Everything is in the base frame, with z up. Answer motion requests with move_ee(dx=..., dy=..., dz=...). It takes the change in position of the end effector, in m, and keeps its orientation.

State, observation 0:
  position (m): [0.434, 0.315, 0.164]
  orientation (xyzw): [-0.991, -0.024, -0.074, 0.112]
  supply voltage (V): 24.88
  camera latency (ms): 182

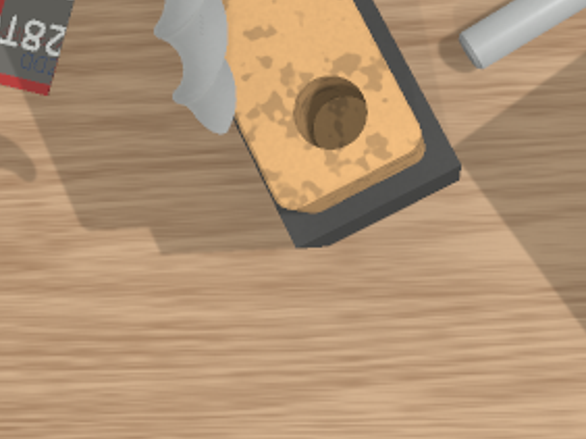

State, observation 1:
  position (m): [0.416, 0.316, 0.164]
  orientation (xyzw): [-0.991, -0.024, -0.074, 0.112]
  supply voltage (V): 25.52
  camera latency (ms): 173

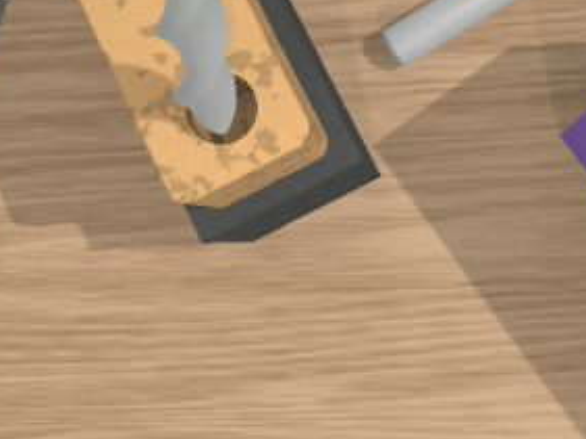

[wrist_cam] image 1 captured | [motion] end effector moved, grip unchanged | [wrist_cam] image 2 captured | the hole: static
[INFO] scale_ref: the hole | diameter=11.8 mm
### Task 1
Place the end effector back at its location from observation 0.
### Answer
move_ee(dx=0.018, dy=-0.001, dz=0.000)
